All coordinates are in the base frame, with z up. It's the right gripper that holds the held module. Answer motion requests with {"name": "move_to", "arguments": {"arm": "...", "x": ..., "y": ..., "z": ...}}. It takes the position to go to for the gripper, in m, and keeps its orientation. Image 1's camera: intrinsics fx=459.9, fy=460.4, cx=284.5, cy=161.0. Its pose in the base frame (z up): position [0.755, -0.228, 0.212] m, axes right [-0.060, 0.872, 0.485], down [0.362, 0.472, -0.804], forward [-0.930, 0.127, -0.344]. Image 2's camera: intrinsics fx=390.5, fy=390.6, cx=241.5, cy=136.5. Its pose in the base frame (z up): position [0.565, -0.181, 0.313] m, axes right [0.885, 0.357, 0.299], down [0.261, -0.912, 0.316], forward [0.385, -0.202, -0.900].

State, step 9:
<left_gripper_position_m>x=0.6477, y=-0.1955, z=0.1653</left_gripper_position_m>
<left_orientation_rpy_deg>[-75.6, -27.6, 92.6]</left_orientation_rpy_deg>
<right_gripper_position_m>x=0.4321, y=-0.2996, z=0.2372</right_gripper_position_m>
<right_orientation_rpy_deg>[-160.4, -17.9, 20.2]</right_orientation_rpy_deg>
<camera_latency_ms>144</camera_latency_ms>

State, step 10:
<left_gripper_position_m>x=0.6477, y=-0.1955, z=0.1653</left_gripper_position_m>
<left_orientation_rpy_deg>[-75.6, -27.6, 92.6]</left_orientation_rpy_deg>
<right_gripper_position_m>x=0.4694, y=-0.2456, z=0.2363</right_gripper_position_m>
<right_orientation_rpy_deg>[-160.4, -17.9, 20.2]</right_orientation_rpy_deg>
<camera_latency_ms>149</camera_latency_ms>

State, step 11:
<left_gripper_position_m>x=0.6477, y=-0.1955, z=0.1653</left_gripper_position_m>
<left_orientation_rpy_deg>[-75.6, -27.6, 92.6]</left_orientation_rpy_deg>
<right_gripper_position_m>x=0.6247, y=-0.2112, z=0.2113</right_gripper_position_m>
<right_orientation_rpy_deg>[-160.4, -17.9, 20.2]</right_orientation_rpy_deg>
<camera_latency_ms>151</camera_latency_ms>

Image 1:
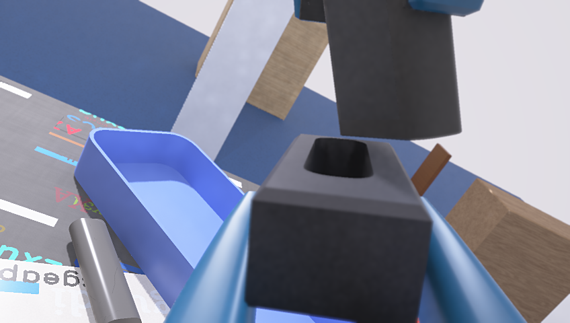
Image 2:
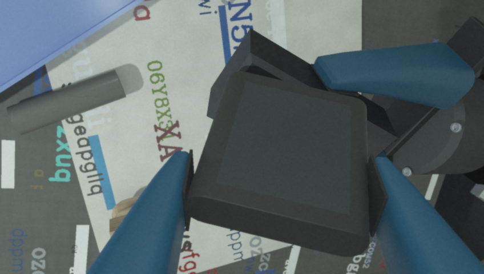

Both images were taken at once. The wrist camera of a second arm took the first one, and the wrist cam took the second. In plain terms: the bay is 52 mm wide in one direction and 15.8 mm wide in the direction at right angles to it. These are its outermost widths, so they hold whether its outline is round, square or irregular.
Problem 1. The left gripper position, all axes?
x=0.6477, y=-0.1955, z=0.1653
